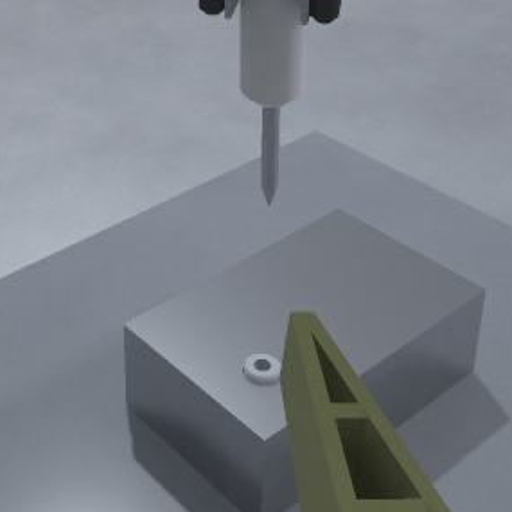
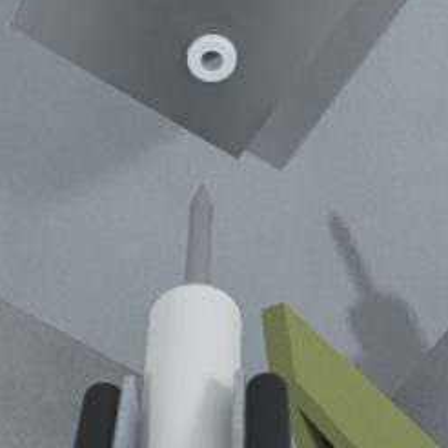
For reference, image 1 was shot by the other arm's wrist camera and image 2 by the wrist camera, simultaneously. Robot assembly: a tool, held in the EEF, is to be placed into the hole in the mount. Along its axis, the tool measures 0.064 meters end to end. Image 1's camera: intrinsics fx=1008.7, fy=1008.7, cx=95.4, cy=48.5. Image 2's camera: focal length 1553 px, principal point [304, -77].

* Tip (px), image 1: [269, 205]
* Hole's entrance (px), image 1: [262, 365]
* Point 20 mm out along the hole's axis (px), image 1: [266, 265]
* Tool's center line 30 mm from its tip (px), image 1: [272, 35]
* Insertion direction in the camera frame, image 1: [0.04, 0.91, 0.42]
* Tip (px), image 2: [202, 185]
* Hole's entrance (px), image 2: [211, 61]
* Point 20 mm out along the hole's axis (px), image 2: [205, 132]
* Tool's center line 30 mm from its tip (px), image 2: [192, 383]
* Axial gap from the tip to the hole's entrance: 31.4 mm
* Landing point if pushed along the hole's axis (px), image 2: [212, 64]
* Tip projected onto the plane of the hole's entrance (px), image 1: [262, 367]
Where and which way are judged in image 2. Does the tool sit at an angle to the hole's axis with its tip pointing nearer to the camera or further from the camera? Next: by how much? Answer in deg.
Nearer, 7°
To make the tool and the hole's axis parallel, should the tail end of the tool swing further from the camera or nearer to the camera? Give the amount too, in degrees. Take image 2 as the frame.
Nearer, 7°
